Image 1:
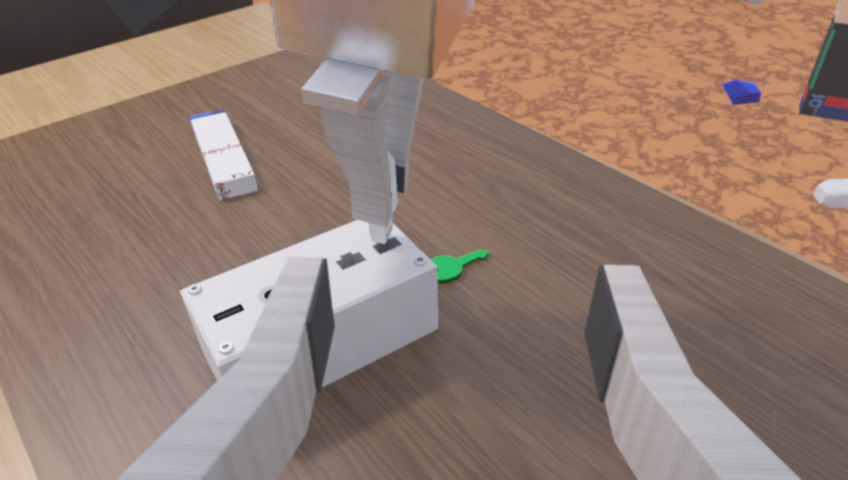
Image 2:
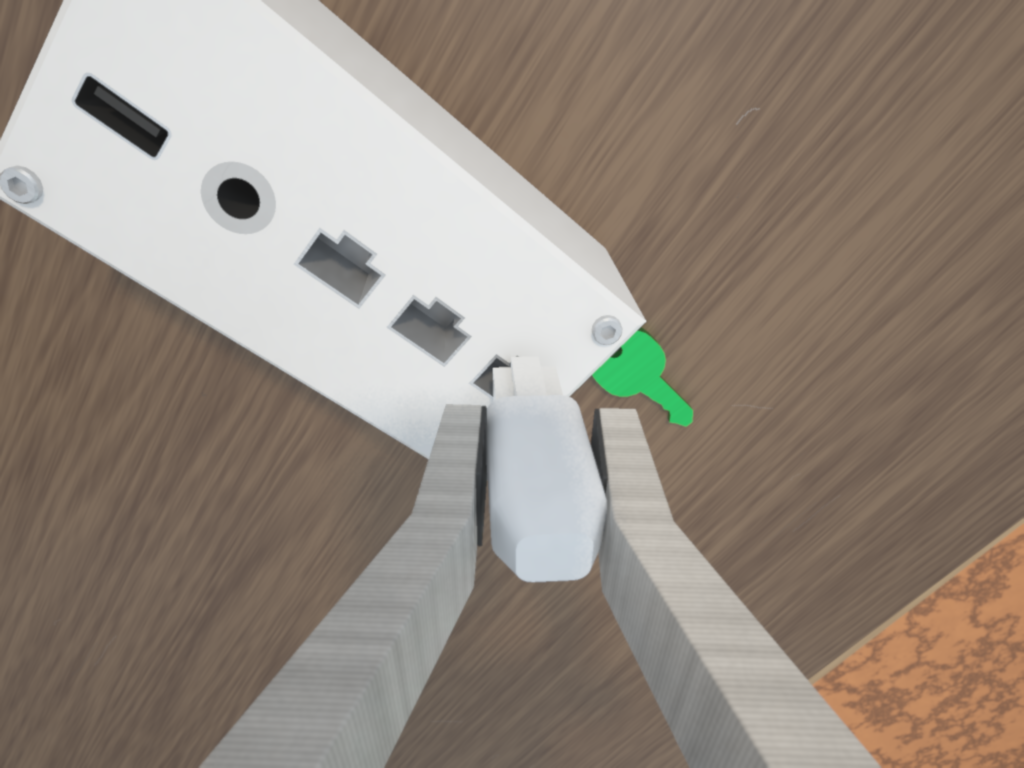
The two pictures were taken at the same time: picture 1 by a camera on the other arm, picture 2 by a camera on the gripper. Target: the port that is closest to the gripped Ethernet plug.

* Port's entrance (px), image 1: [387, 245]
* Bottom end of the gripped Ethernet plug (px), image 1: [382, 235]
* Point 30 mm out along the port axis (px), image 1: [383, 192]
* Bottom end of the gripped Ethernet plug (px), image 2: [524, 381]
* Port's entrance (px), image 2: [508, 387]
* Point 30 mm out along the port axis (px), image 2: [520, 487]
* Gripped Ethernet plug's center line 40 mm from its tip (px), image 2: [549, 532]
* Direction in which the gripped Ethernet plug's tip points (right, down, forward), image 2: [-0.06, -0.51, 0.86]
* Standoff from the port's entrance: 3 mm
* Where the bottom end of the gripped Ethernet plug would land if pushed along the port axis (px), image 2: [522, 372]
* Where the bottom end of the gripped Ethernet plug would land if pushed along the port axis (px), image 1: [383, 240]
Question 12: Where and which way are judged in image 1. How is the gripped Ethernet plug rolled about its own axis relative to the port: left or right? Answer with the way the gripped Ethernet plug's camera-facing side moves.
Right
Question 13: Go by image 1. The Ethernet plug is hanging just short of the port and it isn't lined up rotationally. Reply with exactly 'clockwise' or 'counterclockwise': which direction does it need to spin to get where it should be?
clockwise
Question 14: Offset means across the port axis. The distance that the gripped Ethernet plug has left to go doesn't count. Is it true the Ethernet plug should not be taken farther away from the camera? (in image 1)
Yes
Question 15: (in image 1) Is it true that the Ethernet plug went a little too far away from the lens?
Yes
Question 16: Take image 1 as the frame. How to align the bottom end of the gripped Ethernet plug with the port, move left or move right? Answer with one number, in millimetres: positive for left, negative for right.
-2
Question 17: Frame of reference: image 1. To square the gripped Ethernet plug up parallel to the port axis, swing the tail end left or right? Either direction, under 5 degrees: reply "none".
none
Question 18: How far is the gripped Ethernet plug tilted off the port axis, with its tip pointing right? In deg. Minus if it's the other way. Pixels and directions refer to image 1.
0
